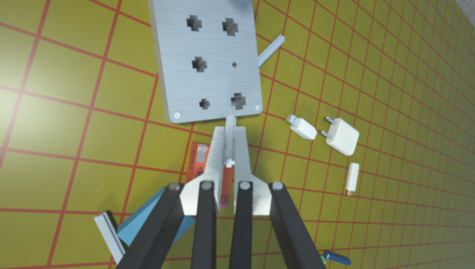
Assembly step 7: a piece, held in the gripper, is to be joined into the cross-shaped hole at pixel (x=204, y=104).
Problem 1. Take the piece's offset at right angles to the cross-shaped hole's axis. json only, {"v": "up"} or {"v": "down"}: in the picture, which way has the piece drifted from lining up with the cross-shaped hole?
{"v": "down"}
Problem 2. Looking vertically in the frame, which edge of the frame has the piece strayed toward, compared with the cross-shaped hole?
The bottom edge
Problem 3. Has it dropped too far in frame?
Yes
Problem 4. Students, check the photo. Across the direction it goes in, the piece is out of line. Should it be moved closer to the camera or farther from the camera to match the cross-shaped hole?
Closer
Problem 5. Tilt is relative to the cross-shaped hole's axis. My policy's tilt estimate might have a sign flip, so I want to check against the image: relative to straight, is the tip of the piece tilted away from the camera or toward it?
The tip is tilted away from the camera.
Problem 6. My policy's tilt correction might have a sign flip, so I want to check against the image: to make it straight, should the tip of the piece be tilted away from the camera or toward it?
The tip should be tilted toward the camera.
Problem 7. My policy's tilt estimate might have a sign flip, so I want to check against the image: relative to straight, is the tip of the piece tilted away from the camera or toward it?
The tip is tilted away from the camera.
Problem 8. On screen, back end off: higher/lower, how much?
Lower, 28°
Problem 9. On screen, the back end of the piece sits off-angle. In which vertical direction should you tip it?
Up
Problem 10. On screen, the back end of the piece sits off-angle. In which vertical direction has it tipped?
Down
